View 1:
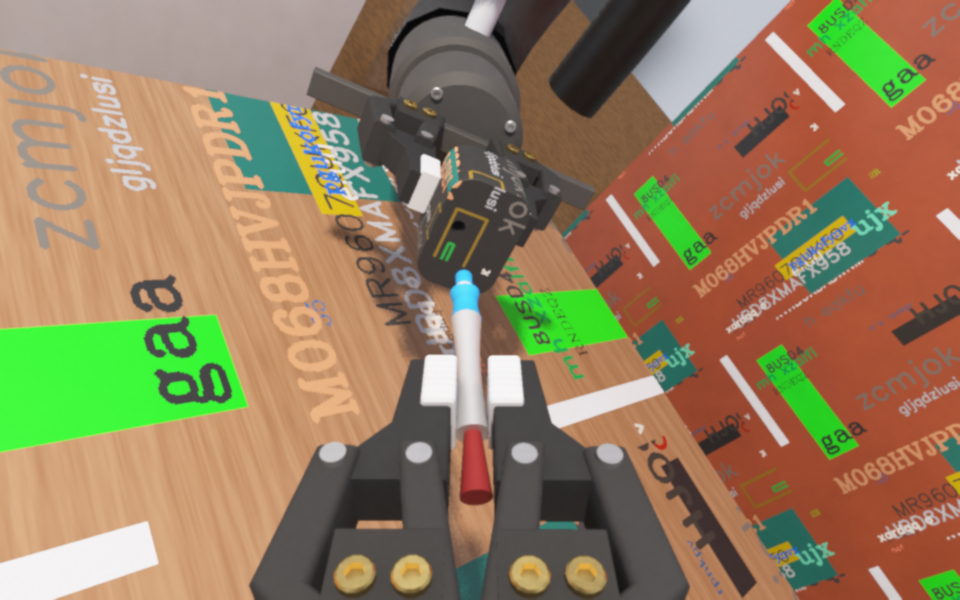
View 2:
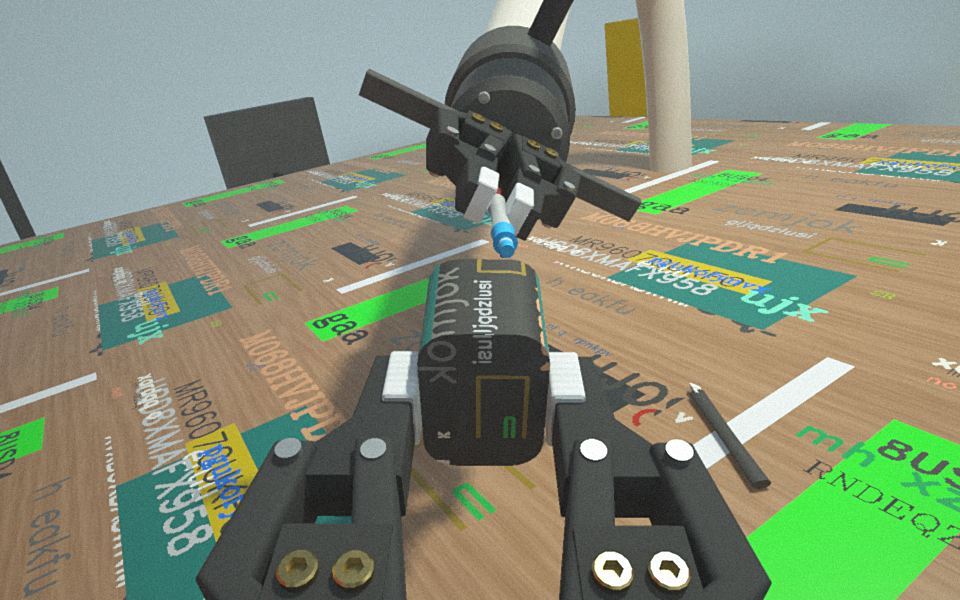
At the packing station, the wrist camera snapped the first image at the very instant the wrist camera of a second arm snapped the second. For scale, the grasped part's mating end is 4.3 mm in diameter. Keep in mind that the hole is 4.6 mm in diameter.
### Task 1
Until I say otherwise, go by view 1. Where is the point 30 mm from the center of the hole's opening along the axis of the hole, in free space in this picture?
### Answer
(463, 279)
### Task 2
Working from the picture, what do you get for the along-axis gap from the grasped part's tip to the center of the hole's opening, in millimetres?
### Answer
30.3
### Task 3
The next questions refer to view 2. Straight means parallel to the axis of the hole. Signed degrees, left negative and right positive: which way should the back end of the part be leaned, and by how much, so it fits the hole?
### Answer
+4.0°
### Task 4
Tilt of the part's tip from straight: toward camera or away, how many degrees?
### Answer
Toward, 9.4°
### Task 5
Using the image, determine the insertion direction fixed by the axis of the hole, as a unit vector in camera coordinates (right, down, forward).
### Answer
[-0.01, 0.58, -0.81]
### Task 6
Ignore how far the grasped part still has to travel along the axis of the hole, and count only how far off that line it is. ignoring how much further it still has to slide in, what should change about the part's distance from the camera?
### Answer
make it farther
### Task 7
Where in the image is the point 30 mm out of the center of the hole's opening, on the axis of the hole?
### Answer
(505, 255)
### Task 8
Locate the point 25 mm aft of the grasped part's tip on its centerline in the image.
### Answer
(500, 224)
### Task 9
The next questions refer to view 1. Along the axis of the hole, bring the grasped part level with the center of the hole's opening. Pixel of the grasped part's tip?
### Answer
(458, 223)
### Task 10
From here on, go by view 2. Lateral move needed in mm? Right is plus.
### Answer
-0.6 mm
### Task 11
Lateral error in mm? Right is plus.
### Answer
0.6 mm
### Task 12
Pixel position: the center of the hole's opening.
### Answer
(508, 316)
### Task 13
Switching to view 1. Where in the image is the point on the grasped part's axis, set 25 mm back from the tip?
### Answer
(467, 346)
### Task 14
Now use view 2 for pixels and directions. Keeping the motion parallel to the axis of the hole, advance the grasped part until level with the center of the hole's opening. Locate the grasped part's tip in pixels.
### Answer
(511, 313)
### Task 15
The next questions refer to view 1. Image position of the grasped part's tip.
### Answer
(463, 275)
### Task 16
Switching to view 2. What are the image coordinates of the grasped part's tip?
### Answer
(507, 251)
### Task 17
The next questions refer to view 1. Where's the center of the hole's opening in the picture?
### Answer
(458, 227)
